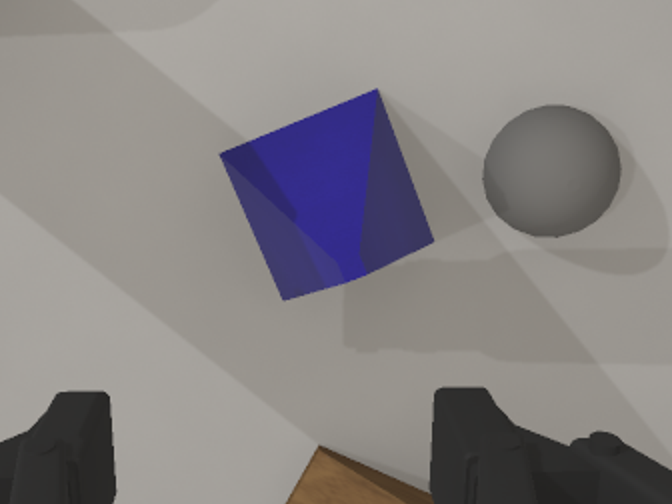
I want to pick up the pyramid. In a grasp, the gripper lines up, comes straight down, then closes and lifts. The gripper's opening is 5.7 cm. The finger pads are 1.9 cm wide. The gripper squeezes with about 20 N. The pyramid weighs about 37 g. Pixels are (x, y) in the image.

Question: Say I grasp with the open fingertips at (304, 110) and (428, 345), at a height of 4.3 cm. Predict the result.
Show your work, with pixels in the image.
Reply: Way in: clear.
The fingers overlap it by 1.7 cm from their tips.
Width at the pads: 1.5 cm
Once gripped, the pads press on it about 20° from head-on.
Weight: about 37 g
Center of mass: (333, 213), 0.2 cm horizontally from the middle of where it's gripped
The pads can hold that.
Answer: It's held firmly, and lifts cleanly.
